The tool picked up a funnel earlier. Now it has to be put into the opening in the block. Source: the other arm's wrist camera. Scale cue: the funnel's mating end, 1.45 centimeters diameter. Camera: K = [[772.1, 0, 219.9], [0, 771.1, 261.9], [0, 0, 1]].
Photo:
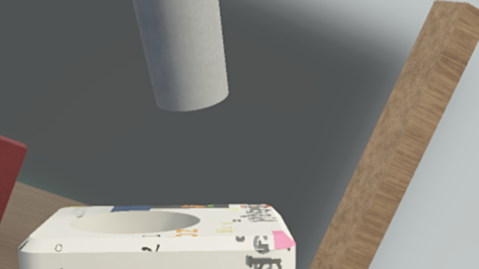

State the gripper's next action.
Tilt the funnel's back end 9° right and 18° farther from the camera, pivoting on its tip. Move the funnel 10.0 mm left and 8.5 mm farther from the camera. Then push it straight in.
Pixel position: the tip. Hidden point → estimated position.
(192, 97)
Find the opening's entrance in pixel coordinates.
(135, 221)
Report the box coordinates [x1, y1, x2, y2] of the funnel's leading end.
[156, 84, 228, 111]
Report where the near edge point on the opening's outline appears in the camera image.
(133, 233)
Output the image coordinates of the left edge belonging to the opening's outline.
(70, 222)
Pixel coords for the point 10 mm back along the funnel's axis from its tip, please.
(181, 35)
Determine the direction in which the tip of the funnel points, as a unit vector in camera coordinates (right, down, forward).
[0.14, 0.84, 0.52]
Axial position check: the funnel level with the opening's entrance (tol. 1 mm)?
no
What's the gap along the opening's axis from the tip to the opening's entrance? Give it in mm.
21.3 mm
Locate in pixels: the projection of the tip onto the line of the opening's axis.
(131, 97)
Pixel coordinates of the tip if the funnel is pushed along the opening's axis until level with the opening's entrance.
(194, 229)
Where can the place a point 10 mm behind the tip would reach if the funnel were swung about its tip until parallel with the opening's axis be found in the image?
(191, 32)
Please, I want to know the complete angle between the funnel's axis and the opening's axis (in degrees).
20
